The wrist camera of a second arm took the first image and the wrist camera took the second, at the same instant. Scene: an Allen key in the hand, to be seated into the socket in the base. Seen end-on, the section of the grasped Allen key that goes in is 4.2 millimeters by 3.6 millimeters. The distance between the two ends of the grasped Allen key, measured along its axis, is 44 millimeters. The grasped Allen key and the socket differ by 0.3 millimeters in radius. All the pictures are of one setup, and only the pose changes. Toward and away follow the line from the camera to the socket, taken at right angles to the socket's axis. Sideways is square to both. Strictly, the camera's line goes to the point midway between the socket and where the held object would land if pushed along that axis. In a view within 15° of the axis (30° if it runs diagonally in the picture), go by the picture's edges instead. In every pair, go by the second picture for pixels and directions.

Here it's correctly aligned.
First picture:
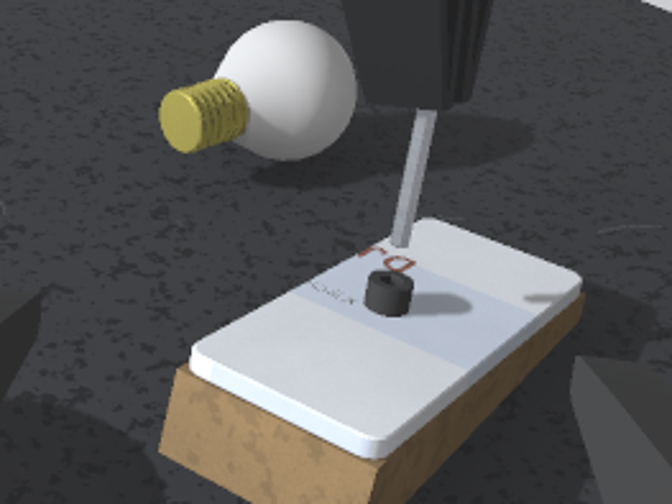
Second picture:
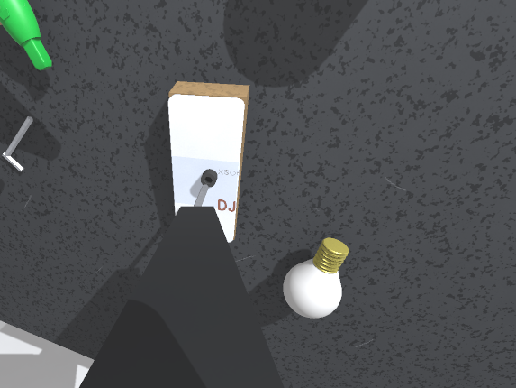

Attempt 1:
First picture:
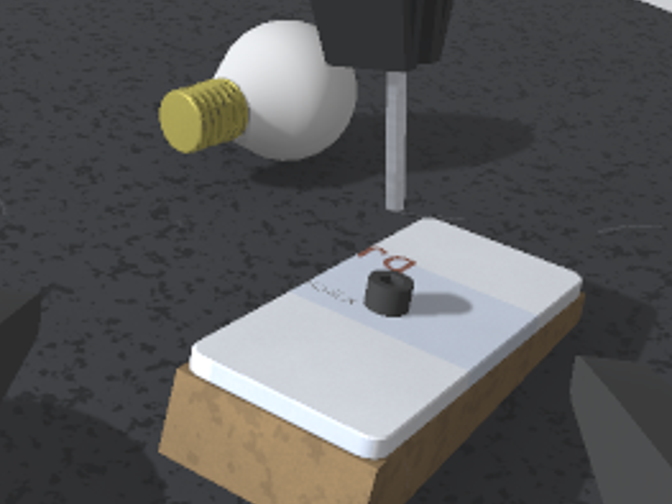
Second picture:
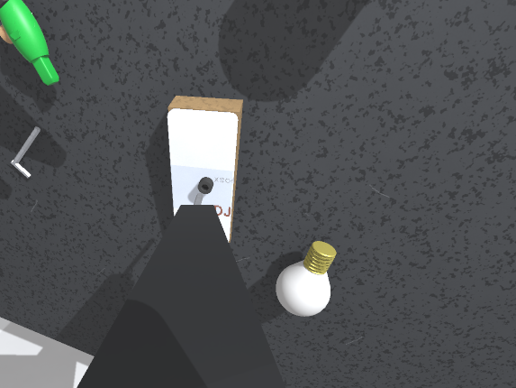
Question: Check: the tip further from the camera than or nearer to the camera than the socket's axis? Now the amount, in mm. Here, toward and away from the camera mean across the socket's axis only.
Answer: 4 mm nearer

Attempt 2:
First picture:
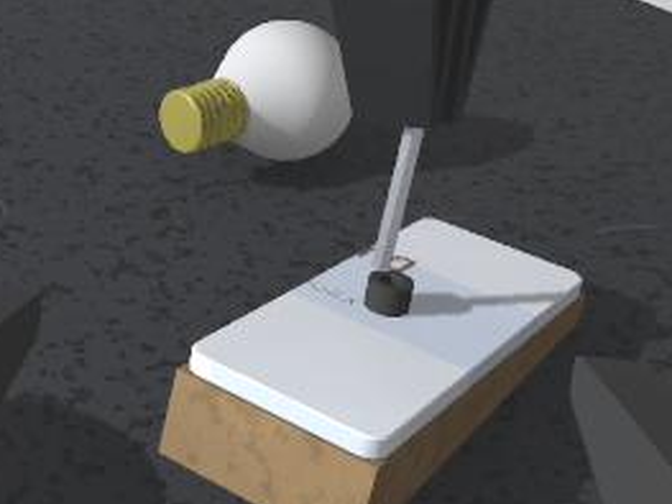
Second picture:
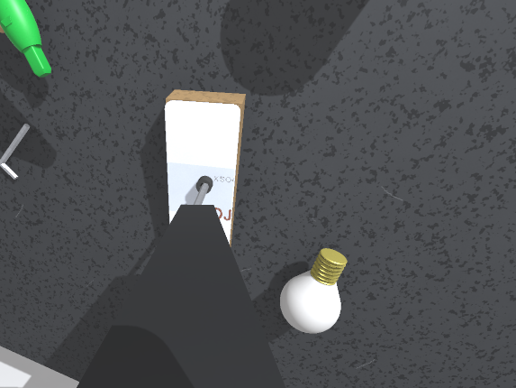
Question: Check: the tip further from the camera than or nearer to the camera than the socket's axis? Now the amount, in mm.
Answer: 3 mm nearer

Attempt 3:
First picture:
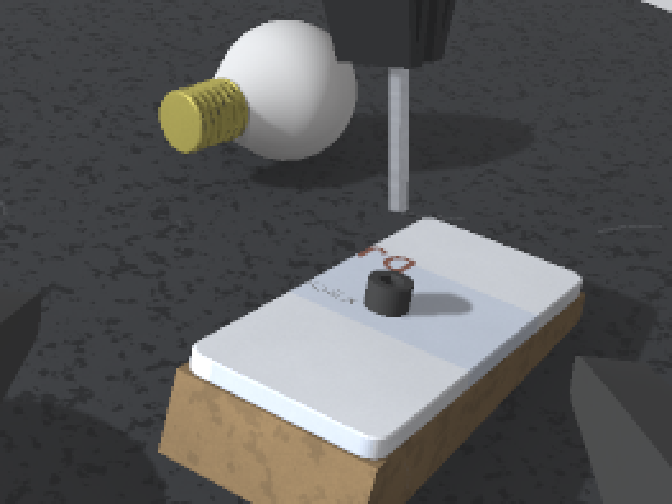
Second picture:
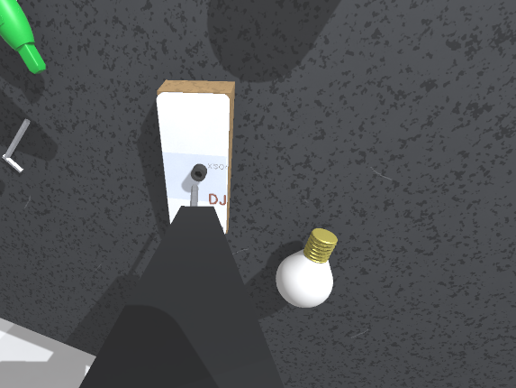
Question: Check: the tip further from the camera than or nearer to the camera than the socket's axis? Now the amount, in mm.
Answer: 1 mm nearer
